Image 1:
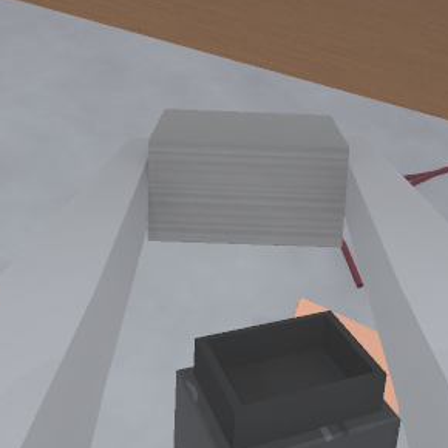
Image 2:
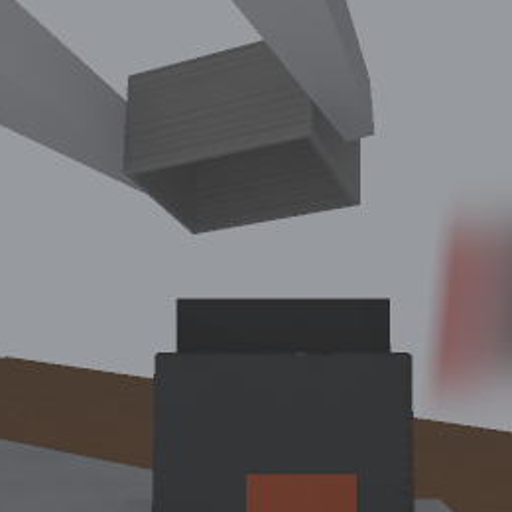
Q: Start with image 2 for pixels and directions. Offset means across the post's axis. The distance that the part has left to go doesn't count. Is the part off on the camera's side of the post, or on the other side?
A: the other side
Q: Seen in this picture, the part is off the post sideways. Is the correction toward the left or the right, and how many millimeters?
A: Toward the right, 7.0 mm
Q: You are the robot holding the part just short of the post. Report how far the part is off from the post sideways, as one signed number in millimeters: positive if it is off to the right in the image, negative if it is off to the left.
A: -7.0 mm
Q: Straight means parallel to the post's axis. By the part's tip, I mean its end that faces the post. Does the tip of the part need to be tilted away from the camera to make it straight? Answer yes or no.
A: yes
